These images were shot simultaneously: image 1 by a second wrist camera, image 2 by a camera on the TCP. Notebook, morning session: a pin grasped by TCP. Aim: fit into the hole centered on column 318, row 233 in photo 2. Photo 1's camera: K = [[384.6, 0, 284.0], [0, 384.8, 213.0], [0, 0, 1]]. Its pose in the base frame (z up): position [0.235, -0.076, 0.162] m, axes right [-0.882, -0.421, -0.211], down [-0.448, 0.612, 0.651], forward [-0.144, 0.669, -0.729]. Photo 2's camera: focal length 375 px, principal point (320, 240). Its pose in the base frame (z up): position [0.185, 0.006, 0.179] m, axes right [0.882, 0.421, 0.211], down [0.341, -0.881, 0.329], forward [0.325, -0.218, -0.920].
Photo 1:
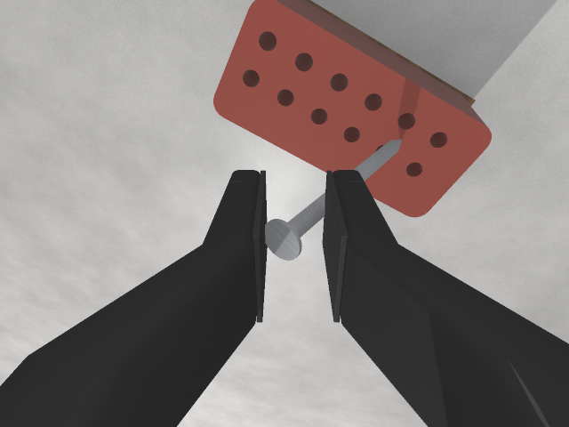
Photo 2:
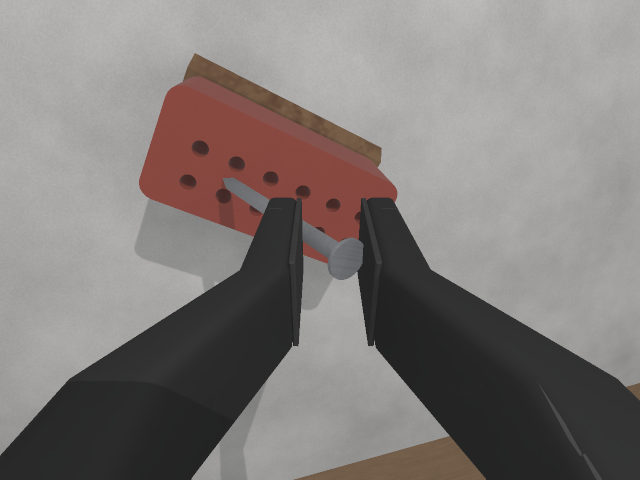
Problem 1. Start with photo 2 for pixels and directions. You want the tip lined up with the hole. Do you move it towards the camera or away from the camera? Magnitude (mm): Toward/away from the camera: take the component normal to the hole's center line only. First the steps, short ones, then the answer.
Photo 2: tip at (223, 178), hole at (318, 233)
Photo 1: tip at (400, 140), hole at (304, 62)
Let g be the gap along the axis, d the offset away from photo 2's camera, and s the offset to the right in photo 2
s ≈ -34.1 mm
In photo 2 it looks -29.0 mm out along the axis: 0.47 g + 0.86 d + 0.21 s = -29.0
In photo 1 it looks 8.5 mm out along the axis: 0.23 g - 0.88 d + 0.41 s = 8.5
Solving: g = 0.2 mm, d = -25.5 mm
Answer: Away, 25.5 mm

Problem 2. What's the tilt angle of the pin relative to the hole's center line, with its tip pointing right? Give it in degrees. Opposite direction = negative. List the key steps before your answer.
Tip at (223, 178)
50 mm back along its center line: (298, 227)
If it were straight, that would be at (207, 243)
The difference has a component of 91.4 px right
At about 3.94 px/mm, that's 91.4 / 3.94 = 23.2 mm
Its tail end leans asin(23.2 / 50) = 28° that way, so its tip points left
Answer: -28
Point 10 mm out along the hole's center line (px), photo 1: (300, 69)
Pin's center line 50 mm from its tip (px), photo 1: (327, 201)
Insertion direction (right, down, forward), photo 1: [0.14, -0.55, 0.82]
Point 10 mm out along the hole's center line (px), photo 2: (321, 244)
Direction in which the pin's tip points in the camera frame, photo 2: [-0.59, -0.38, 0.72]
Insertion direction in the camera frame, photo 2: [-0.14, -0.46, 0.87]
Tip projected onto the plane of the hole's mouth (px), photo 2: (223, 178)
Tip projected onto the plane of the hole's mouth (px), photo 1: (400, 139)
